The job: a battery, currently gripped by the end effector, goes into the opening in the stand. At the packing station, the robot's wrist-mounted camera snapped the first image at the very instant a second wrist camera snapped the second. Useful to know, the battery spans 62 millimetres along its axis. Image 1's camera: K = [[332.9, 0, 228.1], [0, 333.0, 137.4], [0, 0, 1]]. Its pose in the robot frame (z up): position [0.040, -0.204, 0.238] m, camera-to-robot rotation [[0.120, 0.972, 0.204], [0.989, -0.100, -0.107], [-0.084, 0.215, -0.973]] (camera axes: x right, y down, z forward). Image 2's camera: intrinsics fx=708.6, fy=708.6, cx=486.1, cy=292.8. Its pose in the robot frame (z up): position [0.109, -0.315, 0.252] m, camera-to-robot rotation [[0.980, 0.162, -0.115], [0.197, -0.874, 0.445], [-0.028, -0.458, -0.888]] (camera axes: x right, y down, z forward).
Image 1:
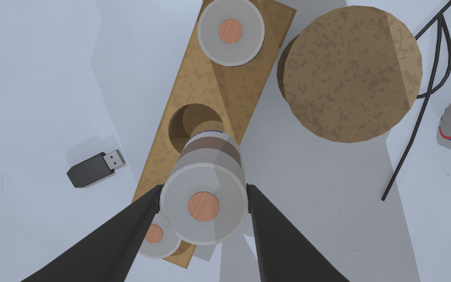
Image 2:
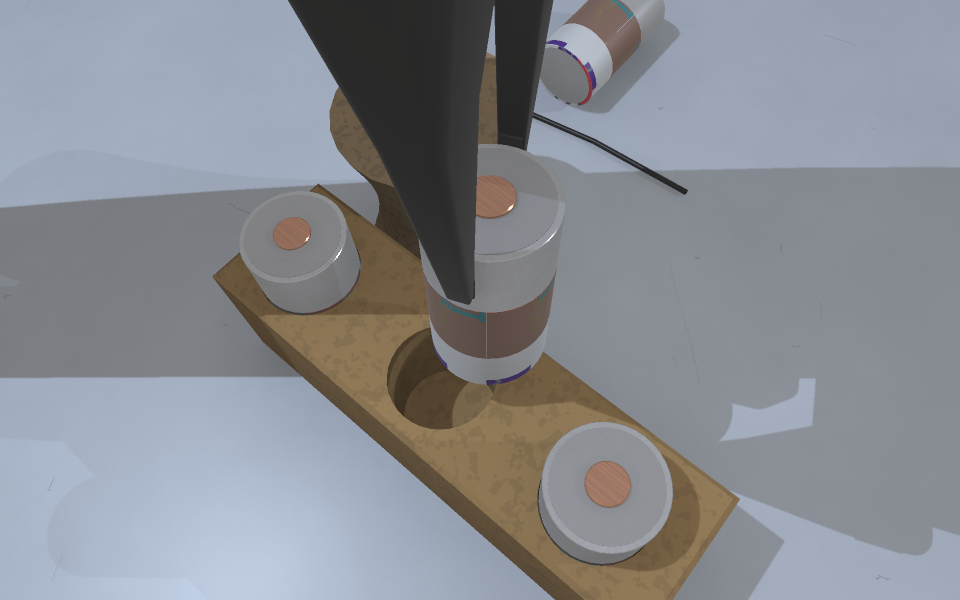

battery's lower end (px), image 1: (211, 159)
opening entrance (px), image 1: (196, 131)
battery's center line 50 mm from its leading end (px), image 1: (205, 194)
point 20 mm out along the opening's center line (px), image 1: (189, 139)
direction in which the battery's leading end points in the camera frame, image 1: [0.00, -0.22, 0.98]
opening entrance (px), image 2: (441, 375)
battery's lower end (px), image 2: (489, 333)
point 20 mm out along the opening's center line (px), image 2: (435, 350)
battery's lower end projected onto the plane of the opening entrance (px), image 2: (490, 354)
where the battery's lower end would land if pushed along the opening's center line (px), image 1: (215, 152)

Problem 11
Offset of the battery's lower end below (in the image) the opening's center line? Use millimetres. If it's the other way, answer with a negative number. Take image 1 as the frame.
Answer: +12.0

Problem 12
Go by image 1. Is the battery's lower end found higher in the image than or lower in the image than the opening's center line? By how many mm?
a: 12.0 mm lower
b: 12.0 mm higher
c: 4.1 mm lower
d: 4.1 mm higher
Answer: a

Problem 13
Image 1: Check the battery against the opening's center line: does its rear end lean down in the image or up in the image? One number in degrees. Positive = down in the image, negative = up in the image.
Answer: 0

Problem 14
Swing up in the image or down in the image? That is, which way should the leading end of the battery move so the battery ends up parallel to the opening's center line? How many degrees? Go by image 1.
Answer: 0°

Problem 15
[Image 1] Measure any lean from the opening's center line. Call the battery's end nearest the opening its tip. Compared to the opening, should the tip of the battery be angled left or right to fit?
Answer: Right.

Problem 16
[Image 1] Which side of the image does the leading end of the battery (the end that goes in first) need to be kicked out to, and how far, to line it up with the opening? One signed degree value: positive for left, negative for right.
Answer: -5°
